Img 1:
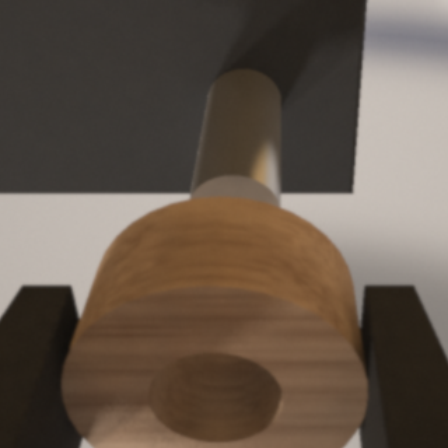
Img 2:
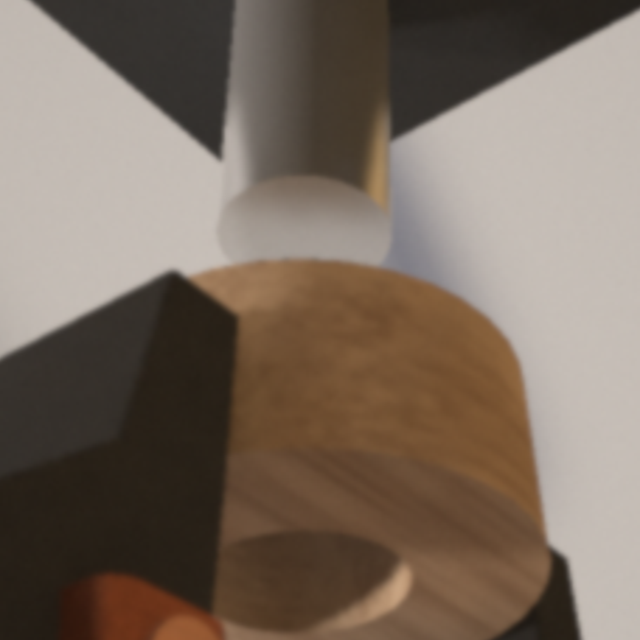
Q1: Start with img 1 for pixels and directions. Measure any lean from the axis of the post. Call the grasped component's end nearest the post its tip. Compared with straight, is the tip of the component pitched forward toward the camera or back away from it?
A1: The tip is pitched back away from the camera.
